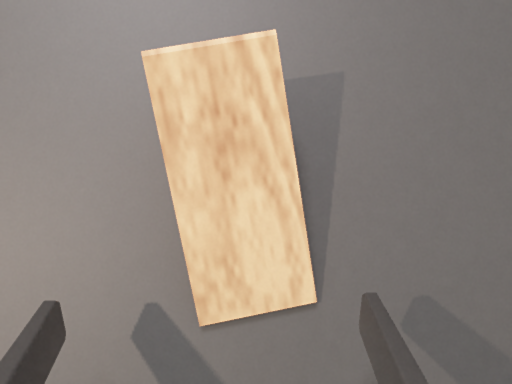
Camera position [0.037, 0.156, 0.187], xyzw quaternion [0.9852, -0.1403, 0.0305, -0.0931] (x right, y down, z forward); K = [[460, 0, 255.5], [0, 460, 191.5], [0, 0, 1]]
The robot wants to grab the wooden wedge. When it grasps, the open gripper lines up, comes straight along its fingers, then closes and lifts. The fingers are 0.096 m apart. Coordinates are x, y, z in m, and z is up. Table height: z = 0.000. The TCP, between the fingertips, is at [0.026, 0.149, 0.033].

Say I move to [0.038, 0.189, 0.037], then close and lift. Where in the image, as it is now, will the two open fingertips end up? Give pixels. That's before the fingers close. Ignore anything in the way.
[70, 187] and [359, 182]

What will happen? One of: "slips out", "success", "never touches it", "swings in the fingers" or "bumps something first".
never touches it

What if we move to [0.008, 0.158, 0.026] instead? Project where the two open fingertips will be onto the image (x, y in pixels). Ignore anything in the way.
[13, 306] and [298, 299]

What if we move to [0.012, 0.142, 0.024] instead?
[35, 348] and [322, 340]

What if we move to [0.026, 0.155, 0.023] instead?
[69, 297] and [347, 290]

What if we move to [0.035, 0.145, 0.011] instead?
[111, 315] and [370, 309]

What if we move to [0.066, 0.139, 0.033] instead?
[193, 312] and [483, 304]
